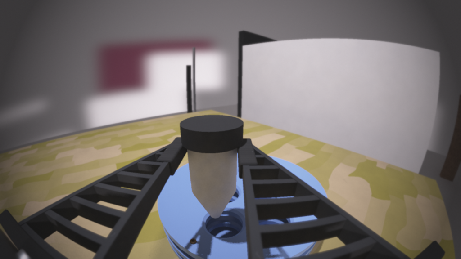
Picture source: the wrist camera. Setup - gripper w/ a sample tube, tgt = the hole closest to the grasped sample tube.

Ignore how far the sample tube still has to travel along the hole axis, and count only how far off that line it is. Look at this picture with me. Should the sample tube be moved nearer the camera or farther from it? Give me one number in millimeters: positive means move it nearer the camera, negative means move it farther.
-3.4 mm
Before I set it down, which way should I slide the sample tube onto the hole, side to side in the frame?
Right
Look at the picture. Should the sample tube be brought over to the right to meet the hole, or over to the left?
right
